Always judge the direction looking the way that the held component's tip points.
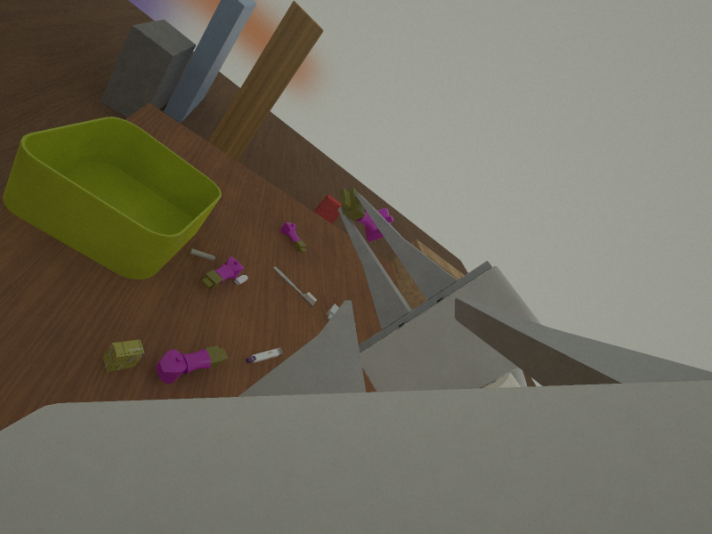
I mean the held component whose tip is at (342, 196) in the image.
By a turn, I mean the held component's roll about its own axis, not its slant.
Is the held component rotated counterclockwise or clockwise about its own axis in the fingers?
counterclockwise
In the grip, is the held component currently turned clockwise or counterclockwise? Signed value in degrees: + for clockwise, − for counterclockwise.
-19.9
